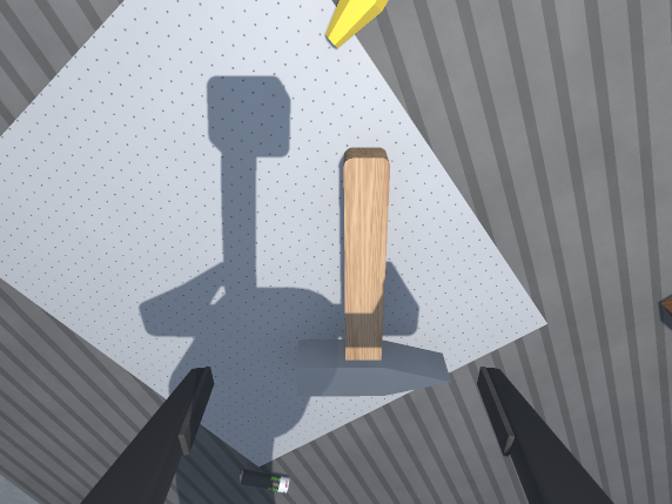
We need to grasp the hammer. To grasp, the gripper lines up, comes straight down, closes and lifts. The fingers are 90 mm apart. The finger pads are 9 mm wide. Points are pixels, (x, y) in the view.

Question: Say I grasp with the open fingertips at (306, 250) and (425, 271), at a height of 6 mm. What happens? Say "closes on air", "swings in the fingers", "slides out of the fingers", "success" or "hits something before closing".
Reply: swings in the fingers
